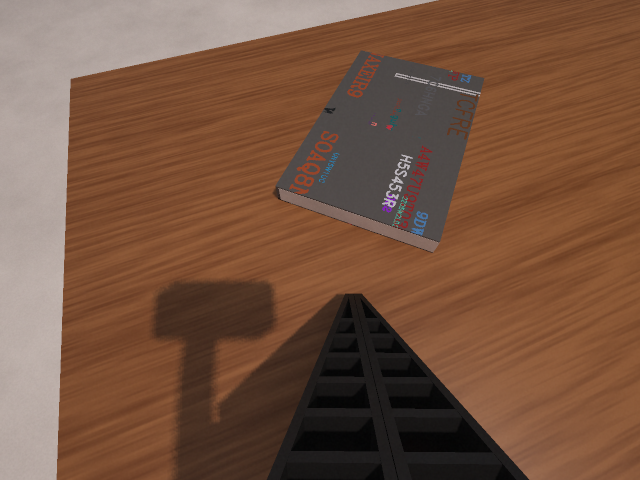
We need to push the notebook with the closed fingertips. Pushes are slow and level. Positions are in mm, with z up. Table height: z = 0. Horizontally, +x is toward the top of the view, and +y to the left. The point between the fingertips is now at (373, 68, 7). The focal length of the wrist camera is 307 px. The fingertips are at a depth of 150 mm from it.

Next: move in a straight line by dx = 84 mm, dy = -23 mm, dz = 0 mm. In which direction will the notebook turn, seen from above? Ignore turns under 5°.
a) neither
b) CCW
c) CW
a
